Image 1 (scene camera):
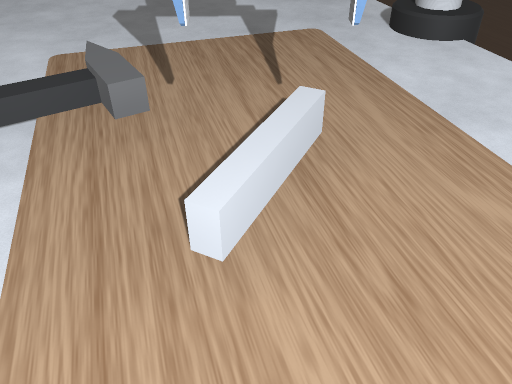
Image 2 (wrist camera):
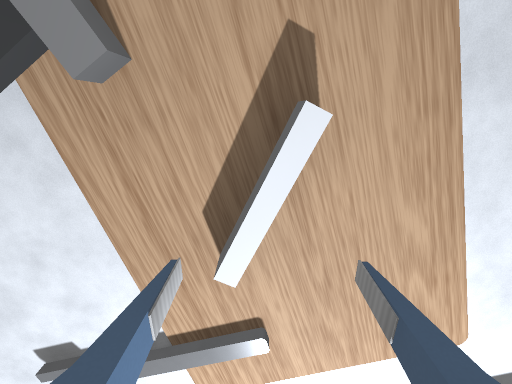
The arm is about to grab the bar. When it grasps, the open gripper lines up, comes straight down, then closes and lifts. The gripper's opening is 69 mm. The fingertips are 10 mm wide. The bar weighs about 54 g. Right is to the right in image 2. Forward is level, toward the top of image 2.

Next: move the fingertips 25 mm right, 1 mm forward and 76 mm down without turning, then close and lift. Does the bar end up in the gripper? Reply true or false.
false
